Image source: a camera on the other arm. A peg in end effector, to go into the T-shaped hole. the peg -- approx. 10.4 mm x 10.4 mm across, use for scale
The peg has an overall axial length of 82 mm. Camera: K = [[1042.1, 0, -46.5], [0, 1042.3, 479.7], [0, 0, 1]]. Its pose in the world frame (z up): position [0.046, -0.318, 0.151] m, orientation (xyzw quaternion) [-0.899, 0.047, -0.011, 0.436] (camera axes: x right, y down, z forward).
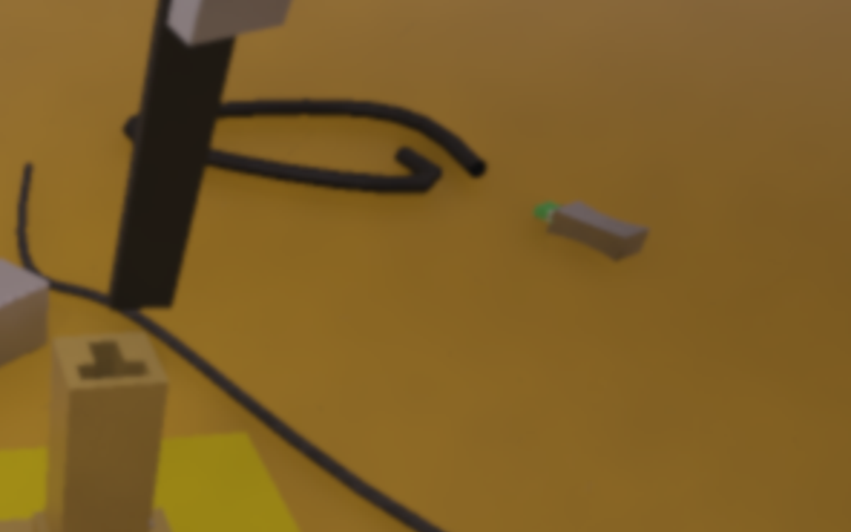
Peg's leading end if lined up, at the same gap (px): [113, 306]
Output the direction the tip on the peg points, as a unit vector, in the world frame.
[-0.01, 0.24, -0.97]
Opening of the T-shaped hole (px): [108, 359]
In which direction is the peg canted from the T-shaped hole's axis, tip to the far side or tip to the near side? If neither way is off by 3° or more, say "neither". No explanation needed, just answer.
Far side
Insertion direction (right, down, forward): [0.02, 0.78, 0.62]
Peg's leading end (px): [135, 289]
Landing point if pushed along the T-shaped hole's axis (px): [130, 342]
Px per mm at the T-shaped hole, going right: 5.9
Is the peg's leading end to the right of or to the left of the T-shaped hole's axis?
Right
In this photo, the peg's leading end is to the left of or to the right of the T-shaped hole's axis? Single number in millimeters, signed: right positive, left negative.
+3.4
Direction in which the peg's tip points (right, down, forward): [-0.01, 0.61, 0.79]
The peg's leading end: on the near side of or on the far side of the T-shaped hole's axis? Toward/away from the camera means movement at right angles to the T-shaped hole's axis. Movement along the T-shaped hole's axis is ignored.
Far side
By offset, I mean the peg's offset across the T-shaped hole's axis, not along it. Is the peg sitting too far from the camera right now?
Yes
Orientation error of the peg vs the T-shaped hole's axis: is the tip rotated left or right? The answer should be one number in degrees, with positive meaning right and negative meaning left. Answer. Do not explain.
-4
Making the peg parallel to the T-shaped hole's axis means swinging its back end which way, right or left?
Left
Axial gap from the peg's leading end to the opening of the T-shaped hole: 10.2 mm
